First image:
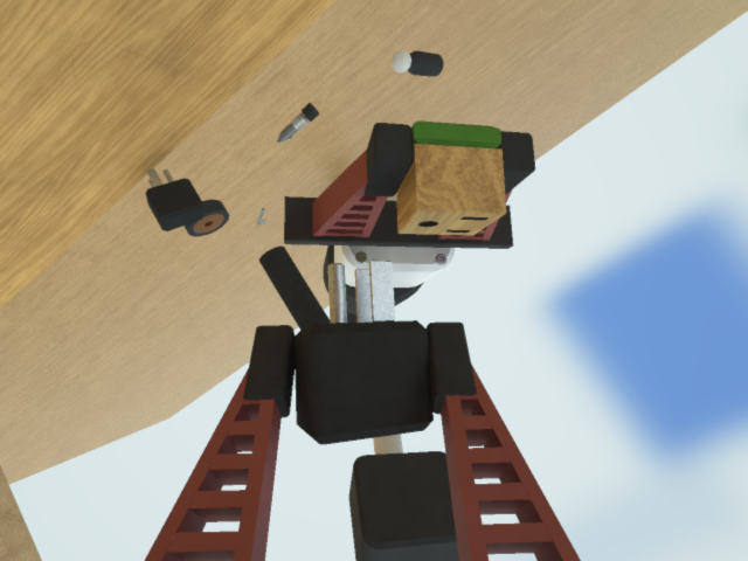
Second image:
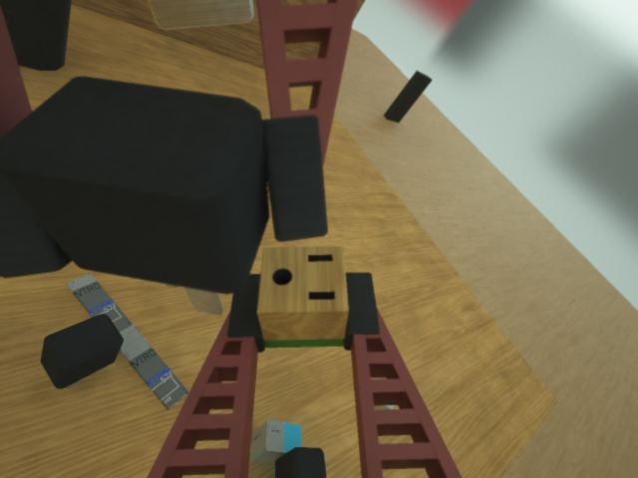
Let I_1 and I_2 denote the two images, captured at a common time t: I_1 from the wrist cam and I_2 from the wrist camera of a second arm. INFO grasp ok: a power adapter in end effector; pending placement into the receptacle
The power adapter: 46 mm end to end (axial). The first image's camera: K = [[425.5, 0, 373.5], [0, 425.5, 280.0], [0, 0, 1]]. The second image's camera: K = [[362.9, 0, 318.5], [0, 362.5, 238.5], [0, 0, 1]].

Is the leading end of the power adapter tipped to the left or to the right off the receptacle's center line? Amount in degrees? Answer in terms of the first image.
2 deg left
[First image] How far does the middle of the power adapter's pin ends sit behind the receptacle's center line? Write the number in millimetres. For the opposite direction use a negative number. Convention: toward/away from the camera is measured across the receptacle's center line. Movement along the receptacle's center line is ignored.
2.4
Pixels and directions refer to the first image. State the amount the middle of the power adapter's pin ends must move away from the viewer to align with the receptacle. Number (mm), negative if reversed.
-2.4
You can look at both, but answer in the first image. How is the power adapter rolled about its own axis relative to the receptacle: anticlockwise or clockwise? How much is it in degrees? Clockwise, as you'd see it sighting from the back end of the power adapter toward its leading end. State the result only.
11 deg clockwise
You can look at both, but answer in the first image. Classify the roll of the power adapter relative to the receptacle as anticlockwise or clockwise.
clockwise
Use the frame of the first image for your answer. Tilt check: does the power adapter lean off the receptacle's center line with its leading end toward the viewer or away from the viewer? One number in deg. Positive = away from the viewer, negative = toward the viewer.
-1
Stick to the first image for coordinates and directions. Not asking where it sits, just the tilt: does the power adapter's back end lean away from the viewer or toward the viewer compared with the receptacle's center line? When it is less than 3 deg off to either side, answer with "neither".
neither
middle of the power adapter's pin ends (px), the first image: [355, 264]
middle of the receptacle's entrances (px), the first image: [448, 224]
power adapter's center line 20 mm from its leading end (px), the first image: [359, 334]
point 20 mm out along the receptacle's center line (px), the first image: [451, 294]
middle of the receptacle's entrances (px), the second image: [303, 276]
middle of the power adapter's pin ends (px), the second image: [198, 284]
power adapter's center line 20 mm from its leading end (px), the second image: [177, 232]
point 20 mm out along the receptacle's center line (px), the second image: [301, 230]
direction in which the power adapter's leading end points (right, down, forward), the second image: [-0.05, 0.63, 0.78]
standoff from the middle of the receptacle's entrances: 10.2 mm
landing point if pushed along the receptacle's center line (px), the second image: [207, 304]
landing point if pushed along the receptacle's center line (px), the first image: [355, 230]
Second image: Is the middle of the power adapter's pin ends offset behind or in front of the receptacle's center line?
in front
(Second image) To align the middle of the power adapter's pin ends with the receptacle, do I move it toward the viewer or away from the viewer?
away
